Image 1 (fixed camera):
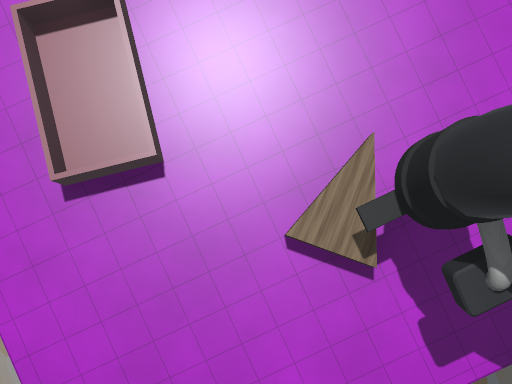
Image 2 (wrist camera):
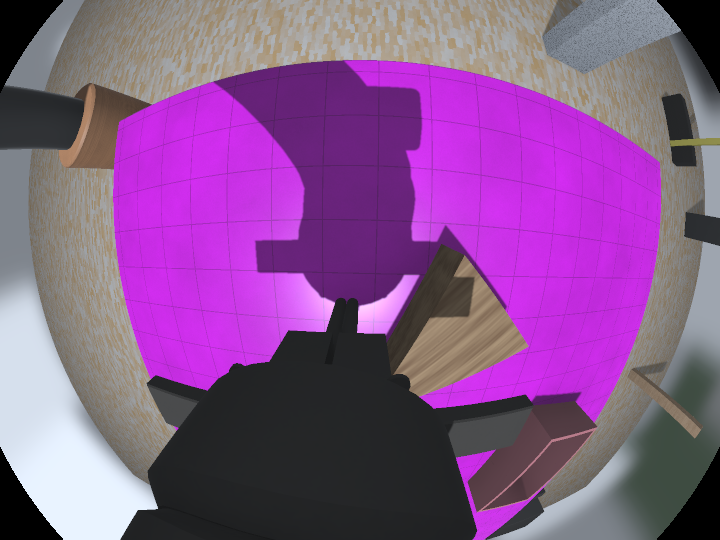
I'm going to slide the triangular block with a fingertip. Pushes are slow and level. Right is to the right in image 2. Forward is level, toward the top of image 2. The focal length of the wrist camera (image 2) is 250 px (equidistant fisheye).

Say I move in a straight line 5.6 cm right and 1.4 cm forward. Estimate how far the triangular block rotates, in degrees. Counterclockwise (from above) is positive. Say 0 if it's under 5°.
-24
